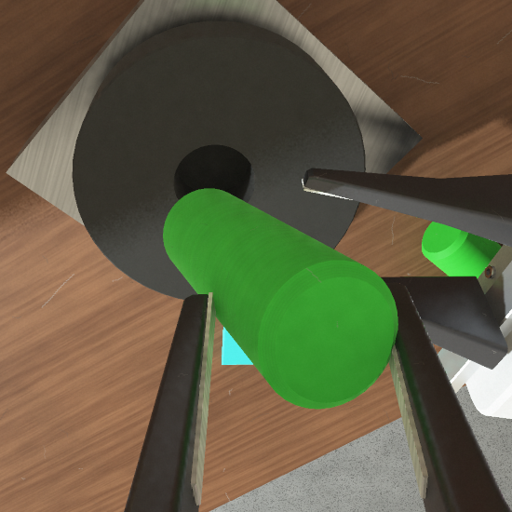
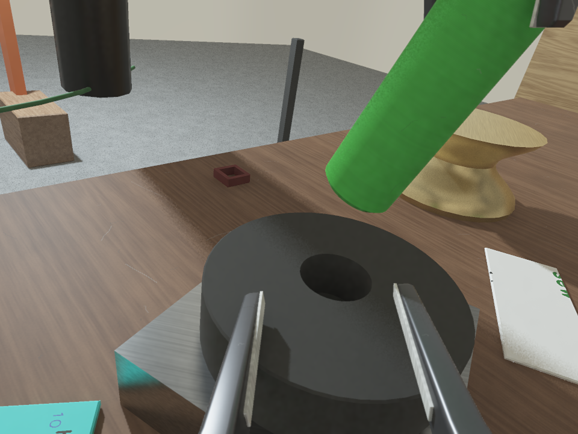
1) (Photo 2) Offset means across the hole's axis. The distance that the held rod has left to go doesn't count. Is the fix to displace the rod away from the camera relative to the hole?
No
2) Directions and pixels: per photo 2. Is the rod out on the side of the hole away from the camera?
Yes
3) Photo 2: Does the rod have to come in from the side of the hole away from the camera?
Yes
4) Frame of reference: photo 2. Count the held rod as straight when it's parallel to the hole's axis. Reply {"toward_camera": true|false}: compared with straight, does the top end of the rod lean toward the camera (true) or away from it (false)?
{"toward_camera": true}
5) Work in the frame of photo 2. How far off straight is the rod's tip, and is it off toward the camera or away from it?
5°, away from the camera
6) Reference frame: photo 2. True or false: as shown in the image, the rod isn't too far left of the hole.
False
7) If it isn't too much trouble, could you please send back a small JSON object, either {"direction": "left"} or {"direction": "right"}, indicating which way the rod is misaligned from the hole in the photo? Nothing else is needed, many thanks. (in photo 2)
{"direction": "left"}
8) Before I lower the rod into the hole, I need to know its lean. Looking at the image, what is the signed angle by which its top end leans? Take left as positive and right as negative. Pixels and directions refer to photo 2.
-20°
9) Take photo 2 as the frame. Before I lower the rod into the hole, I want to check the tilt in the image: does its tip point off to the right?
No
